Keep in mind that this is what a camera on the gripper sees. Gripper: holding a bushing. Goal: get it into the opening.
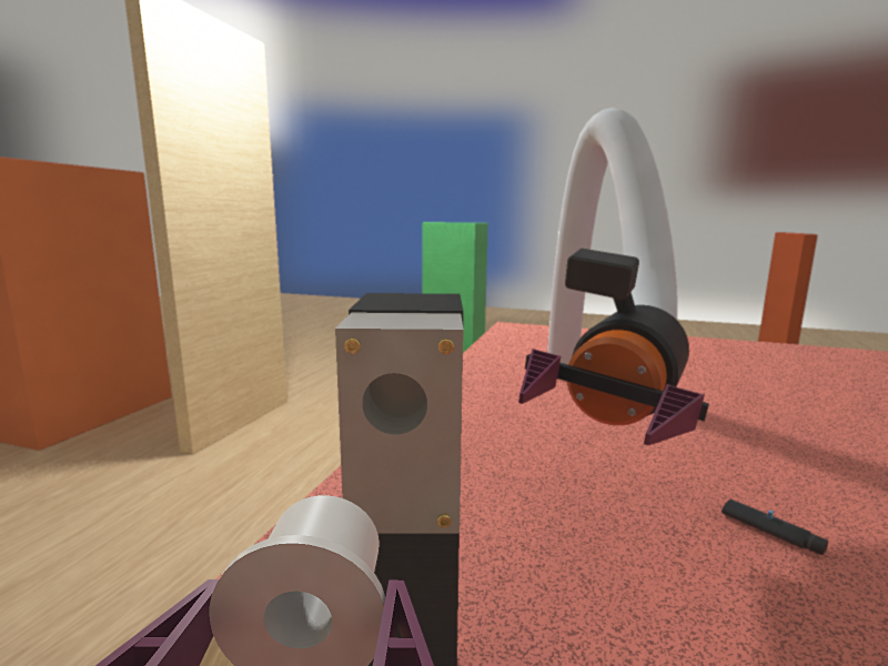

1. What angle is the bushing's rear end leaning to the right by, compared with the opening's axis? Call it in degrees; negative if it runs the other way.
0

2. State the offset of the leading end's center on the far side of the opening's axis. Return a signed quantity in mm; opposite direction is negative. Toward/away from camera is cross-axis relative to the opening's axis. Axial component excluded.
6.4

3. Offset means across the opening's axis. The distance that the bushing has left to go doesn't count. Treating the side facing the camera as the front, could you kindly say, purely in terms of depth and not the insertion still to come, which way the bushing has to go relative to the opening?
Toward the front
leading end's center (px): (326, 542)
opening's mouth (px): (394, 404)
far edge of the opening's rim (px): (385, 433)
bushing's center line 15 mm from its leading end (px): (305, 599)
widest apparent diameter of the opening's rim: 65 px
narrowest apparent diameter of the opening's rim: 61 px
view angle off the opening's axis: 22°
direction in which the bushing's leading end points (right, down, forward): [-0.01, -0.22, 0.98]
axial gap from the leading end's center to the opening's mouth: 64.4 mm
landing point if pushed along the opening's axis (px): (372, 416)
